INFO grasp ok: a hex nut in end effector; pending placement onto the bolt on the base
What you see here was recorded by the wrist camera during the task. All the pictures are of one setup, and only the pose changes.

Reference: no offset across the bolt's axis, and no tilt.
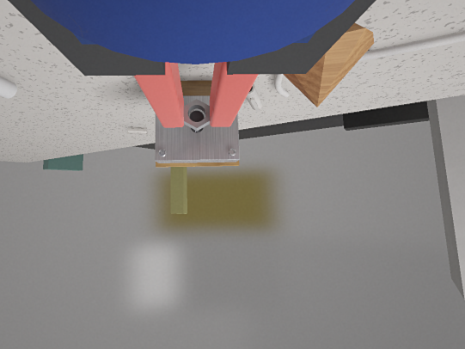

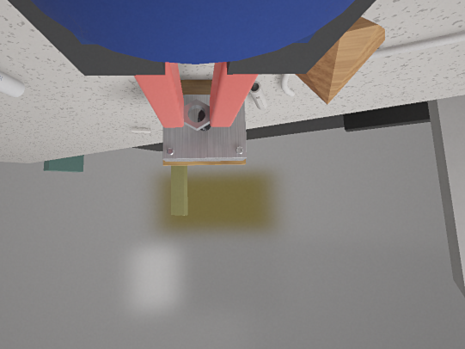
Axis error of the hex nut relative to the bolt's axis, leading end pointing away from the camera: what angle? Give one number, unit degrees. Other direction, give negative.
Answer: +3
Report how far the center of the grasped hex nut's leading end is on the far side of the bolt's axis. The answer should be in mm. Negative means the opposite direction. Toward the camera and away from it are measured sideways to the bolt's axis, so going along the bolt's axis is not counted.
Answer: -1.5
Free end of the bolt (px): (205, 115)

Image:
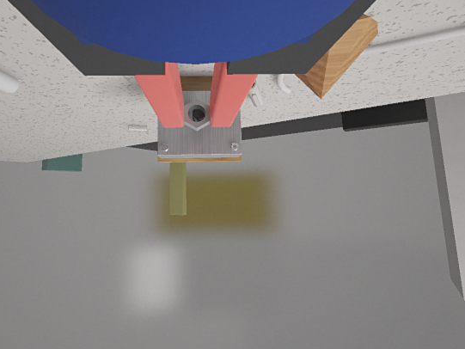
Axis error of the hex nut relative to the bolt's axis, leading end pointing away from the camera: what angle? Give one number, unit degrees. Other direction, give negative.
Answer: -1
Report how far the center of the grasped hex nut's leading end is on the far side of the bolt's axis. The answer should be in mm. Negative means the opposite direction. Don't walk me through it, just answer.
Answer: -4.2
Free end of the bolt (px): (199, 111)

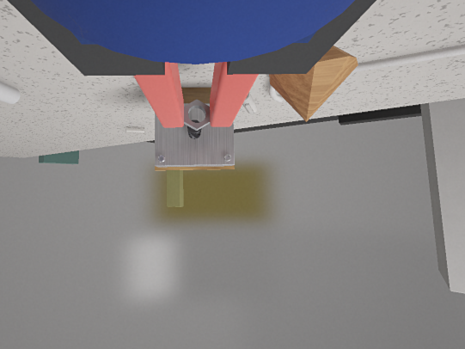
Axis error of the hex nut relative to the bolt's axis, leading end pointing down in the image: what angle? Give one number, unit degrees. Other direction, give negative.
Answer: -3
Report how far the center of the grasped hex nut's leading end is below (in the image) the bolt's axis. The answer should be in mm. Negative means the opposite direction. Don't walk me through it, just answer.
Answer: -4.2
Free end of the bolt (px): (194, 126)

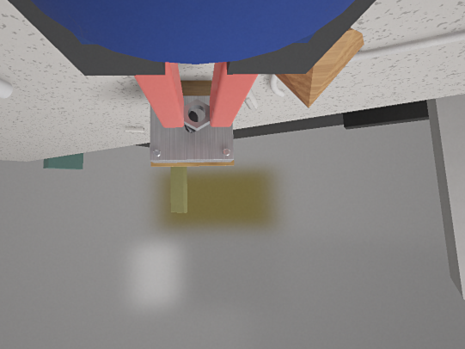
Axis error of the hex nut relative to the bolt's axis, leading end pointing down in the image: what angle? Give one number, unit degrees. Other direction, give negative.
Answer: -1
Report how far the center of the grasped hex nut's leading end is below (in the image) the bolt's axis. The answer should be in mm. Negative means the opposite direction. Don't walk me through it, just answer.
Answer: 0.0
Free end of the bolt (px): (190, 117)
